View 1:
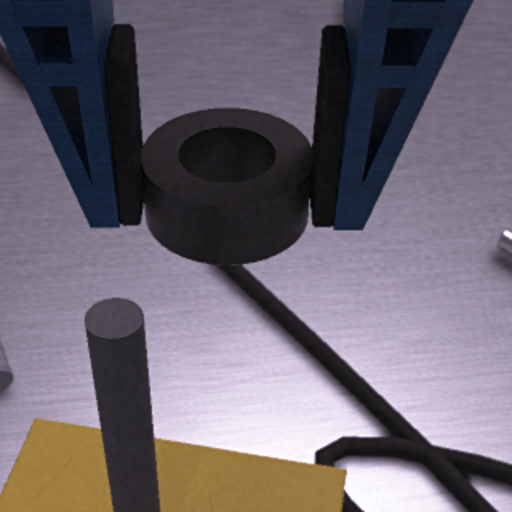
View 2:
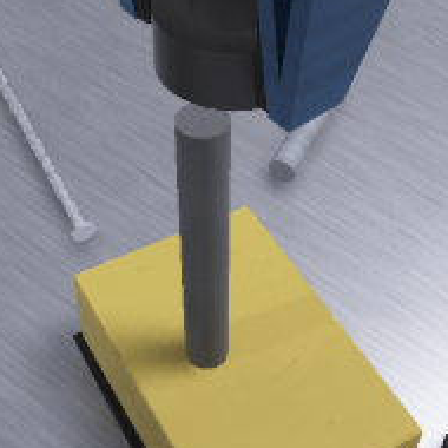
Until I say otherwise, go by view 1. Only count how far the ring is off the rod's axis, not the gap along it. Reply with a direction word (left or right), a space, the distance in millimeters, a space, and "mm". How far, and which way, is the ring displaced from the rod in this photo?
right 13.3 mm
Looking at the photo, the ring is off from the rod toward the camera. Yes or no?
Yes
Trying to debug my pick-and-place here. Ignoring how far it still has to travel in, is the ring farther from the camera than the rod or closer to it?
Closer
